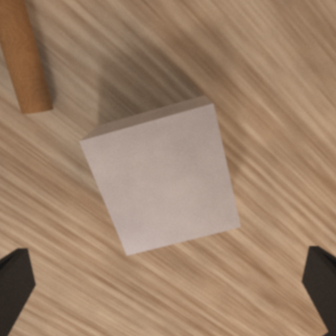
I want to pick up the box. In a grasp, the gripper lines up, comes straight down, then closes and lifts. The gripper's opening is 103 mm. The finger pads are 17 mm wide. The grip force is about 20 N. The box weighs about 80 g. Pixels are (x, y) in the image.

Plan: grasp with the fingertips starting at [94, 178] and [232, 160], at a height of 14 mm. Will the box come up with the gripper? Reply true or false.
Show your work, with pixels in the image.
Way in: clear.
The fingers overlap it by 33 mm from their tips.
Width at the pads: 84 mm
Once gripped, the pads press on it about 5° from head-on.
Weight: about 80 g
Center of mass: [166, 174], 1 mm horizontally from the middle of where it's gripped
The pads can hold that.
Answer: true
